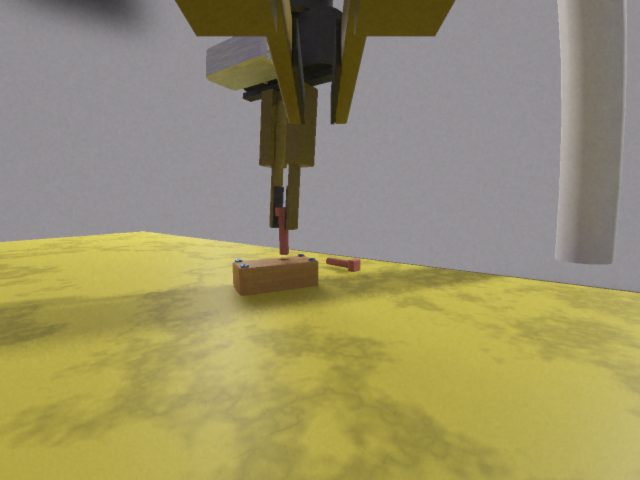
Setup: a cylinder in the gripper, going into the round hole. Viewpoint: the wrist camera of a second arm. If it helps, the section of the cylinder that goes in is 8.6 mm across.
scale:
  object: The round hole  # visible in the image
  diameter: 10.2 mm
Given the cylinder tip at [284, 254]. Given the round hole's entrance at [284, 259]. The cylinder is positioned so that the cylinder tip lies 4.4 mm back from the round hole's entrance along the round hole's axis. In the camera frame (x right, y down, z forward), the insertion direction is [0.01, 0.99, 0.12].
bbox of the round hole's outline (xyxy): [278, 258, 289, 260]
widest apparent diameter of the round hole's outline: 11 px
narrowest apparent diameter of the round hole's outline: 2 px
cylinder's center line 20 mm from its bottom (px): [283, 233]
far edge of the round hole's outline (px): [284, 258]
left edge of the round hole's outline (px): [278, 259]
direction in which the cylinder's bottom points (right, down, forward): [0.01, 0.99, 0.12]
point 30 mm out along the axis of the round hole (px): [283, 227]
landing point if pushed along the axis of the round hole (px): [284, 259]
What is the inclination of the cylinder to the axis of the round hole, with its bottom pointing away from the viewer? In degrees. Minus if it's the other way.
0
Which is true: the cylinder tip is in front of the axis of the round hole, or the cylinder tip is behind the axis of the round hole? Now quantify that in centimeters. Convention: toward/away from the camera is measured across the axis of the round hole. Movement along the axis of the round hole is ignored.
Unclear from this view: somewhere between 1.6 cm in front and 0.6 cm behind. I'd look again from closer, or from another side.
